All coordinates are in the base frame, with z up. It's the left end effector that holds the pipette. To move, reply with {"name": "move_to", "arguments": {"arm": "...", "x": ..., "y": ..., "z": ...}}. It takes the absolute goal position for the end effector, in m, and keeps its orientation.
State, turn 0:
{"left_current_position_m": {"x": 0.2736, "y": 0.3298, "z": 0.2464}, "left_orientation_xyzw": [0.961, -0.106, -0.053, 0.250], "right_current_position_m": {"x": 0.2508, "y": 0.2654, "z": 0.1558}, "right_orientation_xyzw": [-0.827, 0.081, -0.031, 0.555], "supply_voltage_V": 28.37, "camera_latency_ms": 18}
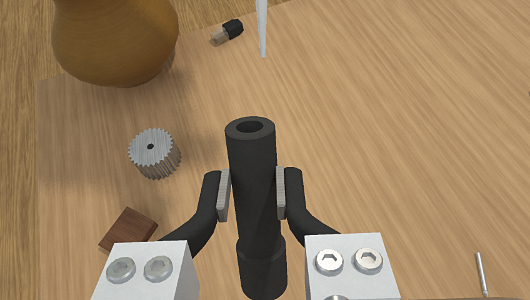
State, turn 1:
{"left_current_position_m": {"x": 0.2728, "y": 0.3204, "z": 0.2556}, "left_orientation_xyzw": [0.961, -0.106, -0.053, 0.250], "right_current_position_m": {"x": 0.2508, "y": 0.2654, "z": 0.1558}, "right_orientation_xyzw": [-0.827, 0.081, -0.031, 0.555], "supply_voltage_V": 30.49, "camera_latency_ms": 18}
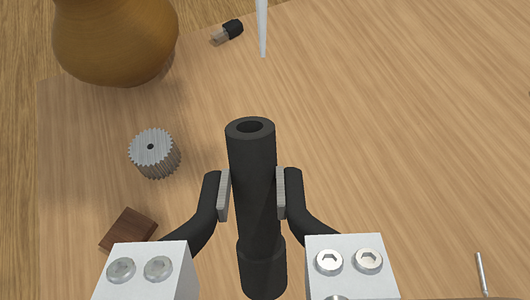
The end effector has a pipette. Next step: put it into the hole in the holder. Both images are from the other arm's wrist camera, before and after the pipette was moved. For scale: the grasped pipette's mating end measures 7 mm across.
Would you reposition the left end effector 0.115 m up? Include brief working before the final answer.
Now at {"x": 0.2728, "y": 0.3204, "z": 0.2556}
Move by {"x": 0.0000, "y": 0.0000, "z": 0.1150}
x: 0.2728 + 0.0000 = 0.2728
y: 0.3204 + 0.0000 = 0.3204
z: 0.2556 + 0.1150 = 0.3706
So: {"name": "move_to", "arguments": {"arm": "left", "x": 0.2728, "y": 0.3204, "z": 0.3706}}
